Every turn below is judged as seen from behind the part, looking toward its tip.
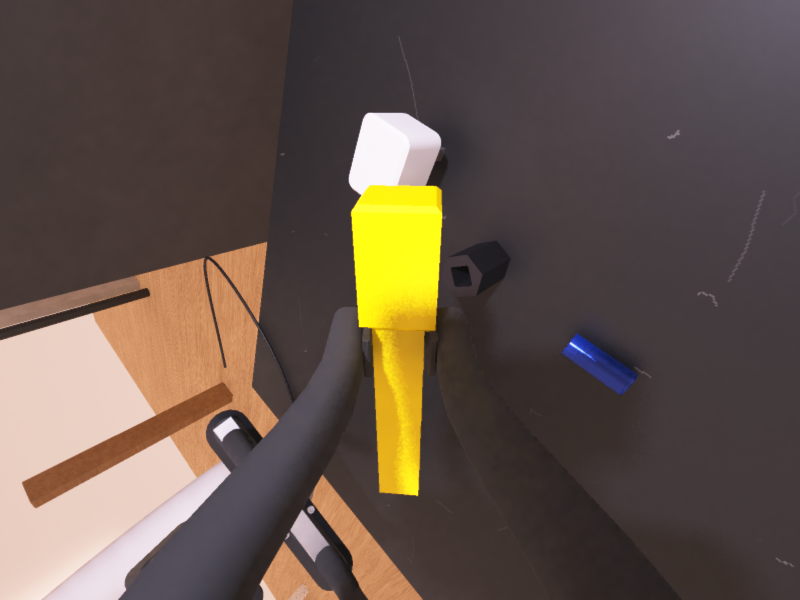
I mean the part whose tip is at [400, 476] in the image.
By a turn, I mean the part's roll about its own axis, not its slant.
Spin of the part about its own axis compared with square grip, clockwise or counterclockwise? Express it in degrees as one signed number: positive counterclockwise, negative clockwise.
-5

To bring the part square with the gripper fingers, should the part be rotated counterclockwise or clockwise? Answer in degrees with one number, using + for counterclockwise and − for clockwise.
5
